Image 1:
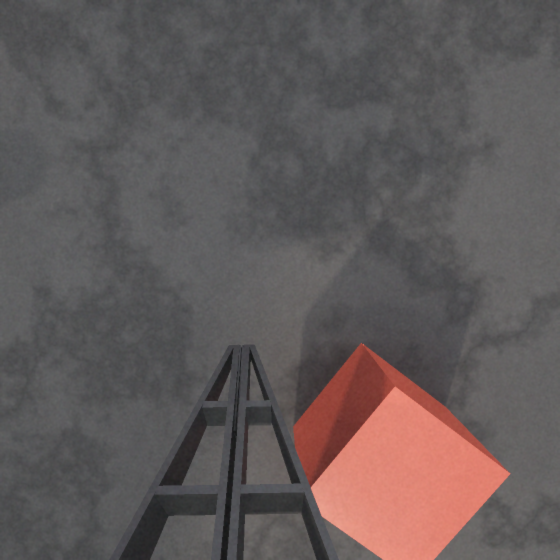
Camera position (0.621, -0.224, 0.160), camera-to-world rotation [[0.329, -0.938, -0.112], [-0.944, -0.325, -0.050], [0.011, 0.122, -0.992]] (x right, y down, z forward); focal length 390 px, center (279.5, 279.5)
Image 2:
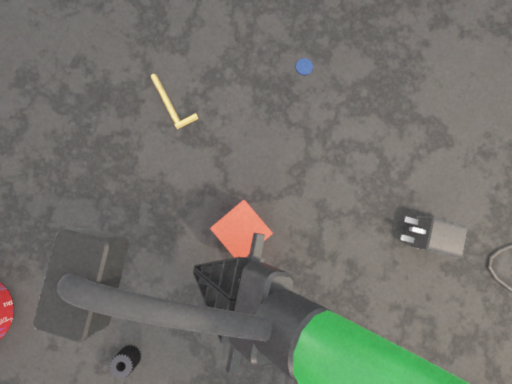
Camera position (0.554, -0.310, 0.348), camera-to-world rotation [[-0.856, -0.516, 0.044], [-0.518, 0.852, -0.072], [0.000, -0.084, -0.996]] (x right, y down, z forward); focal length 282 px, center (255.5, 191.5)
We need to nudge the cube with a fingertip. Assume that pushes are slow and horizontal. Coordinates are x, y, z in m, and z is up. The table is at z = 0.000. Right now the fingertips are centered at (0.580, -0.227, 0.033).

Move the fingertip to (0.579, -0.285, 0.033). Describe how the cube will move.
It slides, and turns clockwise by about 30° (seen from above).

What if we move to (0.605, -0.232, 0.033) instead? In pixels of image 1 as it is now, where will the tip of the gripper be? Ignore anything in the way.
(282, 285)

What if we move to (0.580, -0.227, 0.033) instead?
(242, 350)
